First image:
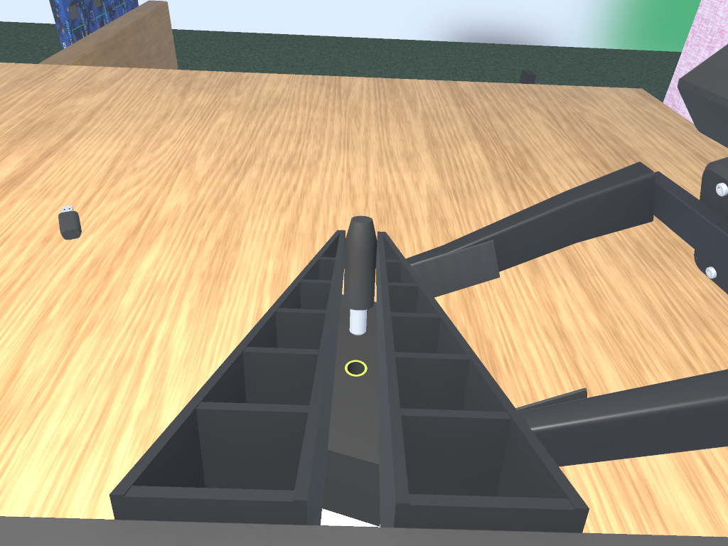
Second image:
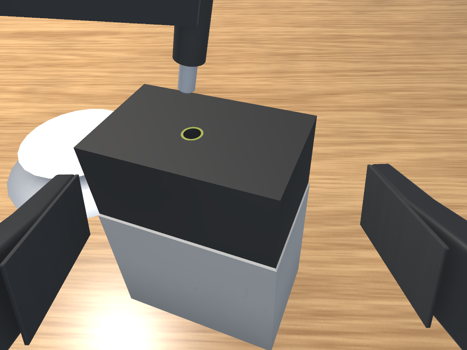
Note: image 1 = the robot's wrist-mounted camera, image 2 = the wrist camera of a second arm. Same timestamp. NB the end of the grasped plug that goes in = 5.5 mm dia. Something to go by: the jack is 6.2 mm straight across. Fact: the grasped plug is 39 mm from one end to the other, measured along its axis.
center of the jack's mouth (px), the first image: (356, 368)
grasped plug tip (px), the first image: (357, 332)
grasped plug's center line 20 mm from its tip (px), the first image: (359, 277)
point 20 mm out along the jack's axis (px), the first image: (358, 325)
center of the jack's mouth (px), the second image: (192, 133)
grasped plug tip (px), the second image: (186, 90)
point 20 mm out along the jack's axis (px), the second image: (185, 81)
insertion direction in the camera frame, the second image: [0.03, 0.74, 0.67]
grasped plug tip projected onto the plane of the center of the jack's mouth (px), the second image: (191, 133)
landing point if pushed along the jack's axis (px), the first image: (356, 368)
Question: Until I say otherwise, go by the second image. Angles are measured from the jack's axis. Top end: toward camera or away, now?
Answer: toward
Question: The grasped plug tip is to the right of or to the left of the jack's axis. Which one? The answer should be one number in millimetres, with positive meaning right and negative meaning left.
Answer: -0.1
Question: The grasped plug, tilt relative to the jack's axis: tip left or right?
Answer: left
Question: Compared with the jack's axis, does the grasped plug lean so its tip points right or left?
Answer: left
